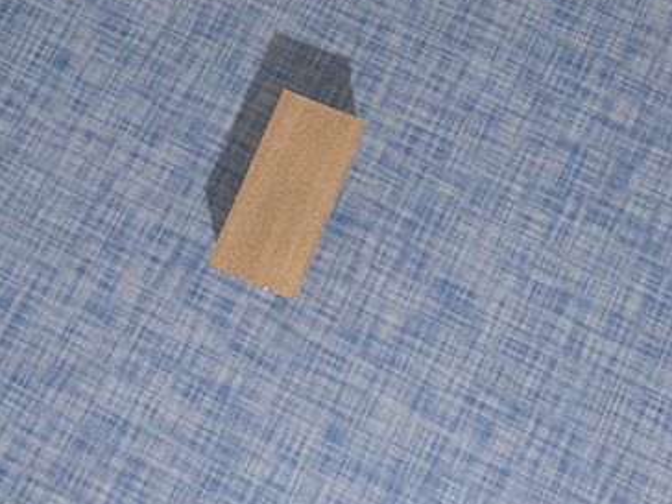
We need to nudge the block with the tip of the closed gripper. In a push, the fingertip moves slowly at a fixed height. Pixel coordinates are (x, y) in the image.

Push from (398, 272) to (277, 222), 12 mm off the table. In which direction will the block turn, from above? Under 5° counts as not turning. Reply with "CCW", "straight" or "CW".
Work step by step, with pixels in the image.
In the image, it goes mostly left.
The center of mass is at (289, 198).
The push's line passes below the center of mass.
Pushing left, below the center of mass, turns it clockwise.
Answer: CW
